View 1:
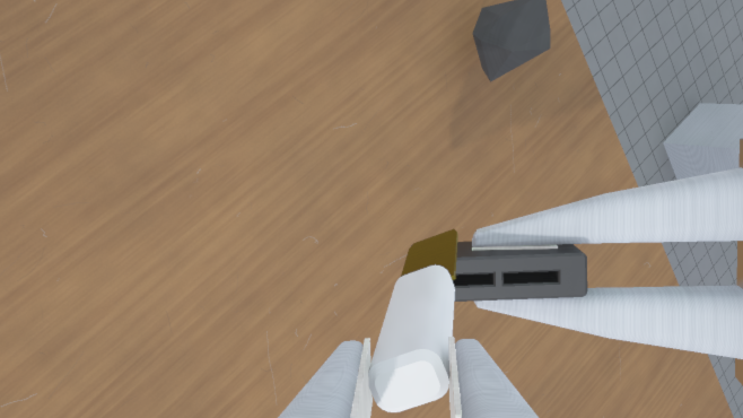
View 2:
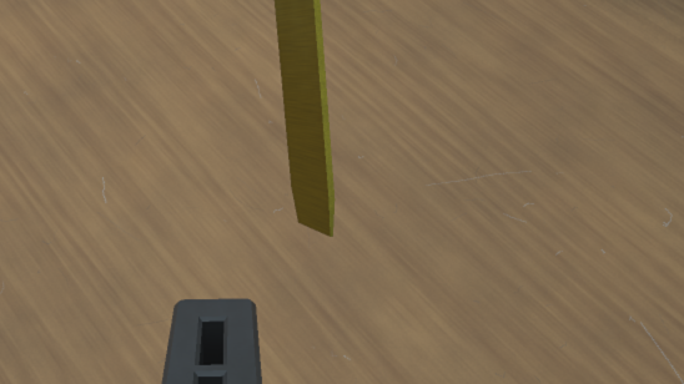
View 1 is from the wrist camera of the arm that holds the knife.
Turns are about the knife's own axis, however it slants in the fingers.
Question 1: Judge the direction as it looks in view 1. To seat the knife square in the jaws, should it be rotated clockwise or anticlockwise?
clockwise
